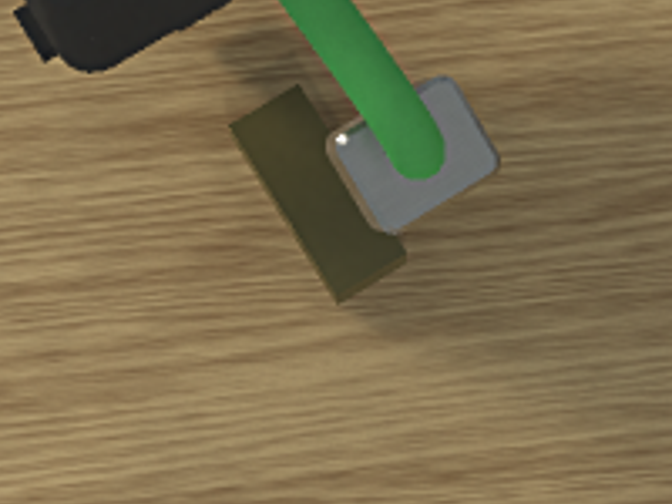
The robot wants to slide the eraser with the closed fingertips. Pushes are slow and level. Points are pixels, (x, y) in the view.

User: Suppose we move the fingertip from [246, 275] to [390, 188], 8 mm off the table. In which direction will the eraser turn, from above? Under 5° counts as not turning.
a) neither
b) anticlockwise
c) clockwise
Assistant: b
